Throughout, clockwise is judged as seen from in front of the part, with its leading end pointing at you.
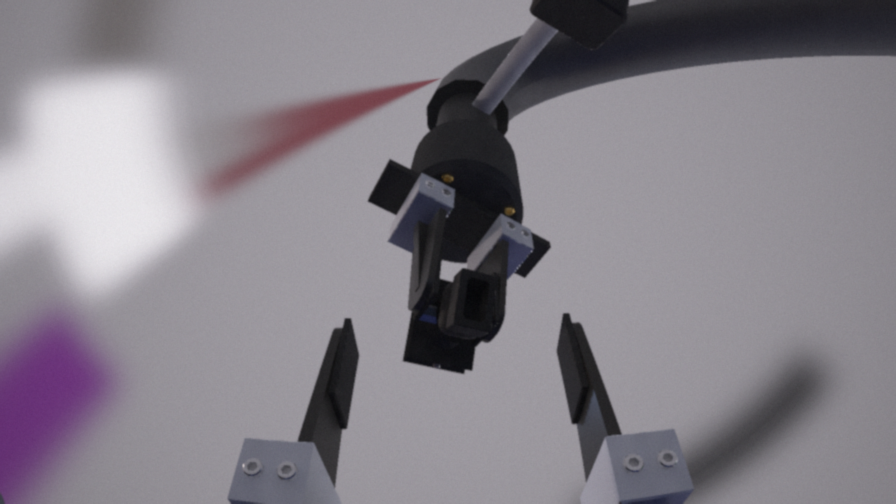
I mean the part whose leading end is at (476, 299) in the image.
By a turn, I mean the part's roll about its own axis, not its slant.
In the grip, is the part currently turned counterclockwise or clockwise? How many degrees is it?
Counterclockwise, 8°
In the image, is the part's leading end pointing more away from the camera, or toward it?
Toward
